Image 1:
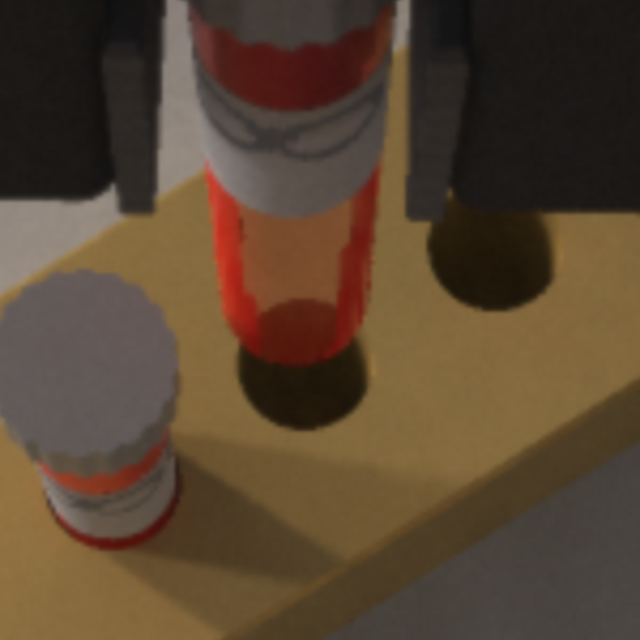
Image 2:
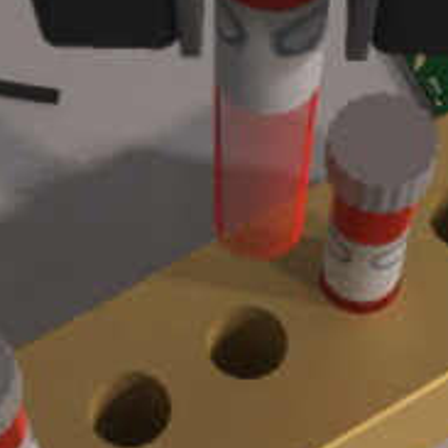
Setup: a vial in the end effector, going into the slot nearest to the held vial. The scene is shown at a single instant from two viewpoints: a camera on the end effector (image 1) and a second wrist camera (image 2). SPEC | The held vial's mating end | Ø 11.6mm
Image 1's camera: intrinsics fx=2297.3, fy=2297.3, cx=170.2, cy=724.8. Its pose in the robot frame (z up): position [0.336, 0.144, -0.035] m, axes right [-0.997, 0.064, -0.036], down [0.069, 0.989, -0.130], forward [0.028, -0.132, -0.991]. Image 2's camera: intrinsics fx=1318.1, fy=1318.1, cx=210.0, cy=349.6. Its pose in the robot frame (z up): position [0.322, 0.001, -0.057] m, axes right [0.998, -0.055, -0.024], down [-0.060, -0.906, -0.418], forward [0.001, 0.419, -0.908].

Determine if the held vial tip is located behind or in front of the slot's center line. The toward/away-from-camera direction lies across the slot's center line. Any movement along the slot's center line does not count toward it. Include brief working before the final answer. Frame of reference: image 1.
Image 1: tip at (294, 297), slot at (304, 364)
Image 2: tip at (258, 226), slot at (247, 342)
Let g be the gap along the axis, d the offset away from image 1's camera, and s the offset to the right in image 1
s ≈ -1.2 mm
In image 1 it looks 5.1 mm out along the axis: 0.28 g + 0.96 d + 0.01 s = 5.1
In image 2 it looks 15.4 mm out along the axis: 0.42 g - 0.9 d + 0.06 s = 15.4
Solving: g = 29.7 mm, d = -3.3 mm
So: In front
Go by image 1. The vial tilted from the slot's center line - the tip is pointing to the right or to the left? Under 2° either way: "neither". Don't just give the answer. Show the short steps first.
Tip at (294, 297)
50 mm back along its center line: (292, 18)
If it were straight, that would be at (310, 18)
The difference has a component of 18.1 px to the left
At about 17.7 px/mm, that's 18.1 / 17.7 = 1.0 mm
Its rear end leans asin(1.0 / 50) = 1° that way, so its tip points to the right
So: neither
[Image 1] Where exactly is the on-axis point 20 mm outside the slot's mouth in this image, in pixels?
(310, 294)
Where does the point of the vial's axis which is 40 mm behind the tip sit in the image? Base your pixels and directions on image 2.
(269, 34)
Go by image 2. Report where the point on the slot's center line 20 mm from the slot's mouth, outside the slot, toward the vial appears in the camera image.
(247, 281)
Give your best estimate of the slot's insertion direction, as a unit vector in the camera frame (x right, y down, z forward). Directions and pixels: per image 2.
[0.02, 0.42, 0.91]
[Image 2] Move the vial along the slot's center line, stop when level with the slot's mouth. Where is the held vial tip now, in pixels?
(256, 323)
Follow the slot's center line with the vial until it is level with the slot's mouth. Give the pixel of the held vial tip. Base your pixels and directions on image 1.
(289, 399)
